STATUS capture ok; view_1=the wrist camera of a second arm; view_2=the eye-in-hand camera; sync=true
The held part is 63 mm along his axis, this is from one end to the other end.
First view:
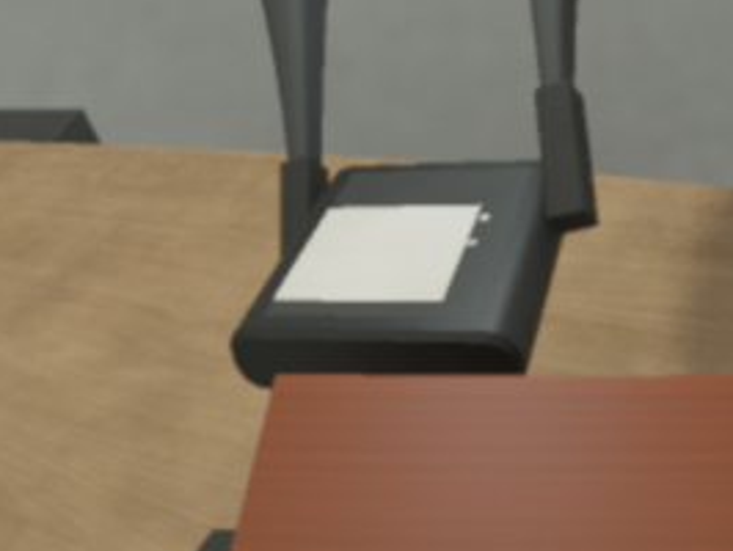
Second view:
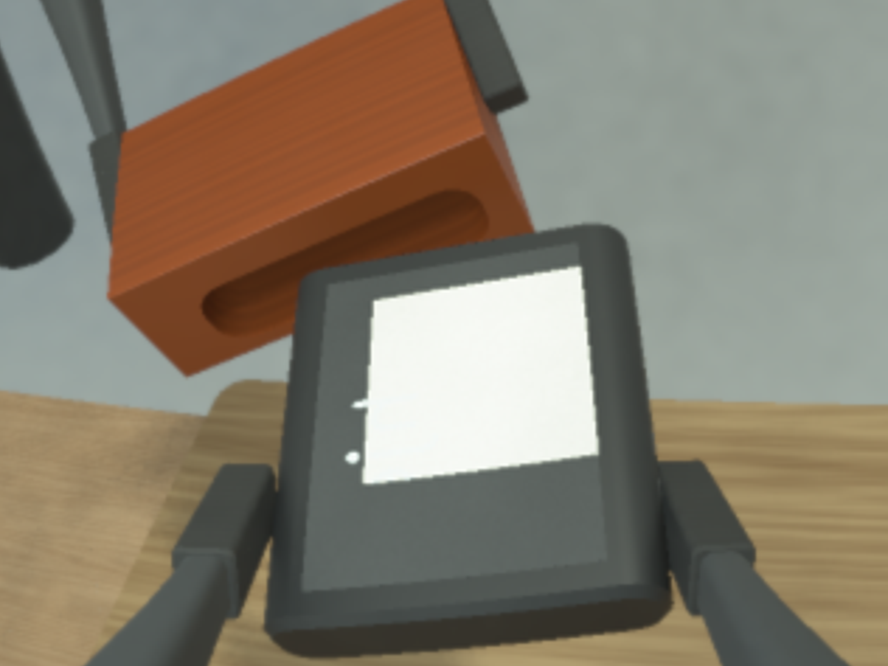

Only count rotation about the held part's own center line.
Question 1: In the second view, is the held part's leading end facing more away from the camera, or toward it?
Away
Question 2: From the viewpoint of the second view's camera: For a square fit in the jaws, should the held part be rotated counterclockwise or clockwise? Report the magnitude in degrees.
14° clockwise
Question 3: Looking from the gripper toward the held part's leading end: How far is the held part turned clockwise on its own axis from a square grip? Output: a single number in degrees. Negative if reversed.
-14
